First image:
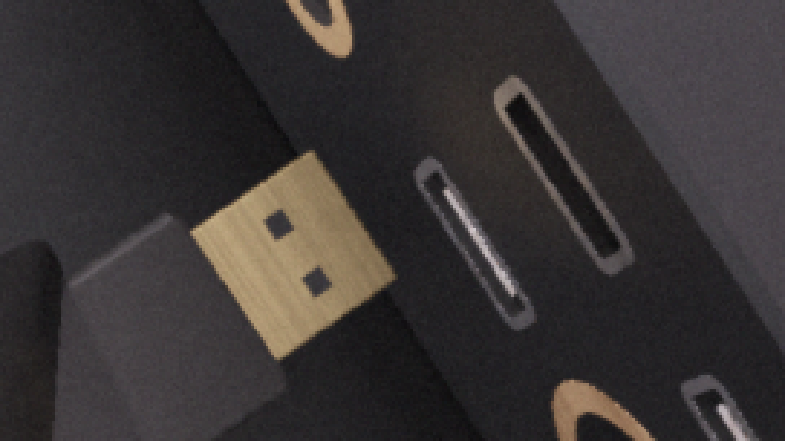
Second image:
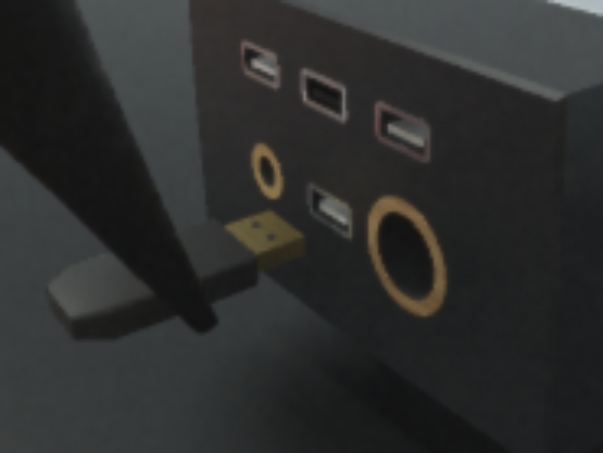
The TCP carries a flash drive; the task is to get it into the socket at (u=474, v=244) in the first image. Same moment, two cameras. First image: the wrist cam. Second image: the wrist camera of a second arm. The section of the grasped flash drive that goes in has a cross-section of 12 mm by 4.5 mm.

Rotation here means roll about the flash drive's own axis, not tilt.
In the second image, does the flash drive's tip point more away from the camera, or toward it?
Away

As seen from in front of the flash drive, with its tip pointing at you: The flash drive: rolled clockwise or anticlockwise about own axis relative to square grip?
Clockwise
